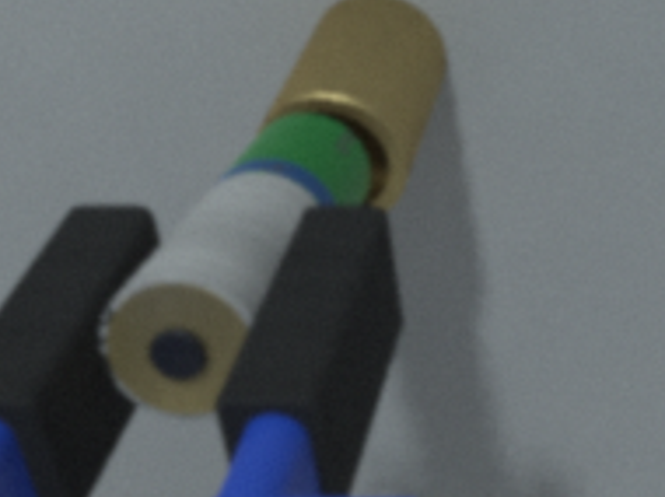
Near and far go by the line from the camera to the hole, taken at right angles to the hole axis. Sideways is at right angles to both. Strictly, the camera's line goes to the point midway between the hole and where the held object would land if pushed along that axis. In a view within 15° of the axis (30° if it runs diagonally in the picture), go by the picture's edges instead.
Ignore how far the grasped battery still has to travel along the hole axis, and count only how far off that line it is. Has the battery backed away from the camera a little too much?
No
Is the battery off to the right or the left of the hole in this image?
The left
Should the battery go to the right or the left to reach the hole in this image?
The right
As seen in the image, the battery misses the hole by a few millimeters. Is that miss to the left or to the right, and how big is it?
To the left, 1.8 mm
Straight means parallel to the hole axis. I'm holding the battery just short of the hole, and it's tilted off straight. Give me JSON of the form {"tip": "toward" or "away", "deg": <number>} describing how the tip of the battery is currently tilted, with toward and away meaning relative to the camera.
{"tip": "away", "deg": 11}
